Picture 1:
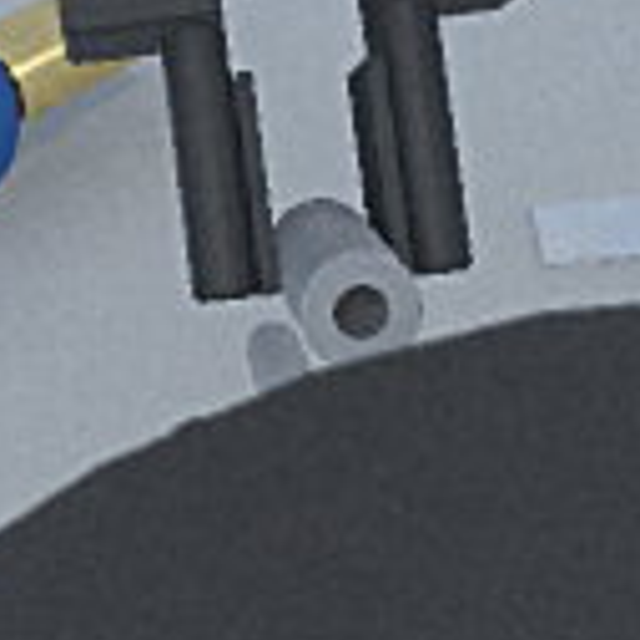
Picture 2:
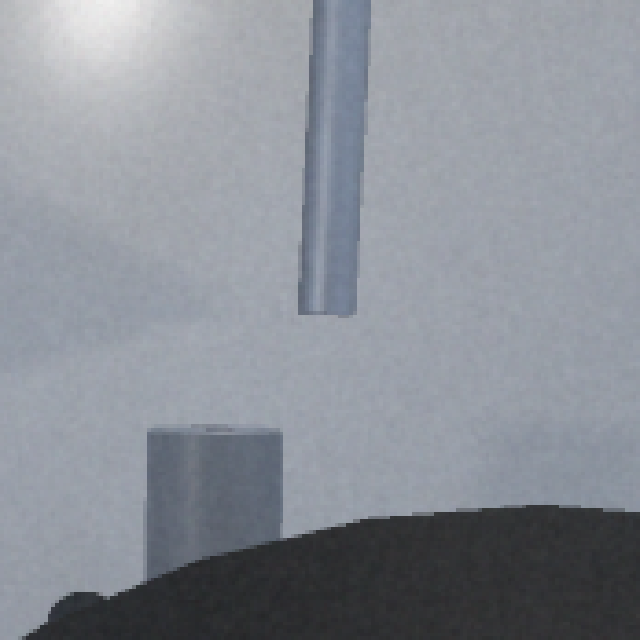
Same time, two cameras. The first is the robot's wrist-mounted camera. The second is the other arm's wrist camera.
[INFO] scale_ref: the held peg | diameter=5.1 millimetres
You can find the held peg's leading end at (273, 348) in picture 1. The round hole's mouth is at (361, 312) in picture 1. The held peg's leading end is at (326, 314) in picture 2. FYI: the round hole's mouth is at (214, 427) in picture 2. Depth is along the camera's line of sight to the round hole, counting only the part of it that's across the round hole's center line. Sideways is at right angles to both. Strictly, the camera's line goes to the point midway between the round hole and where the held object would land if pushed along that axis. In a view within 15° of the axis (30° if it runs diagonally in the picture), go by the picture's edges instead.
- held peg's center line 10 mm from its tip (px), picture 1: (283, 375)
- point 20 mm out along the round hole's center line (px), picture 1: (399, 368)
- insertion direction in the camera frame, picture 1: [0.02, -0.18, 0.98]
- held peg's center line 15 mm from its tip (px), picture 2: (334, 147)
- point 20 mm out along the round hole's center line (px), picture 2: (215, 208)
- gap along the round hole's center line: 10.3 mm
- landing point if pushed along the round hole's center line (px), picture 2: (325, 427)
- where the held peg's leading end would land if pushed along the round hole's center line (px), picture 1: (260, 320)
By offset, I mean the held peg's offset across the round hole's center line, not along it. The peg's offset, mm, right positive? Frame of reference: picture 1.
-9.0 mm
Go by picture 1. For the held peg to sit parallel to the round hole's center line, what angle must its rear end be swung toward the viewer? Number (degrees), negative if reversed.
-2
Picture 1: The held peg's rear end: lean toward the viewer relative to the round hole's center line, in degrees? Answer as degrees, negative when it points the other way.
+2
